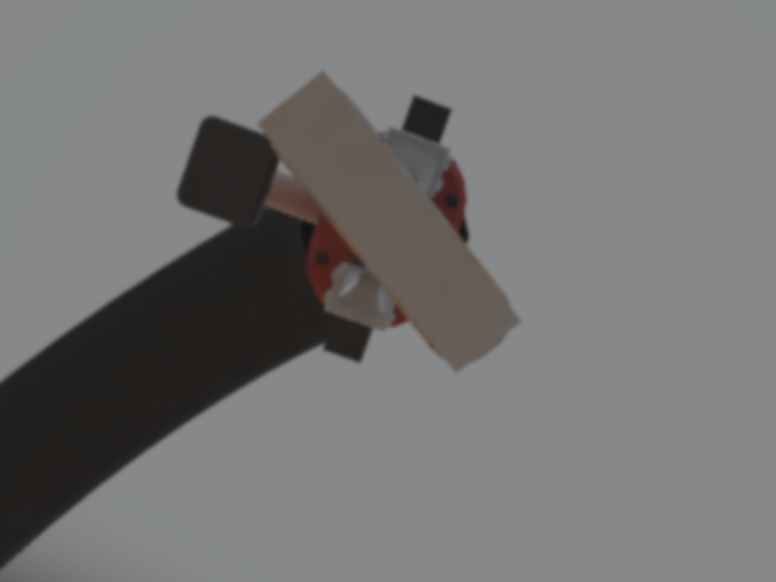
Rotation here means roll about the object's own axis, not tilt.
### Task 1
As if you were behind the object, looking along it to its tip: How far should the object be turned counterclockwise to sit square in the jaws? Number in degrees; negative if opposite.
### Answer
-31

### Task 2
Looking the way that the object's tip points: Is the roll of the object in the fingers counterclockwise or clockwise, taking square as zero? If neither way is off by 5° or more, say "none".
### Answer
counterclockwise
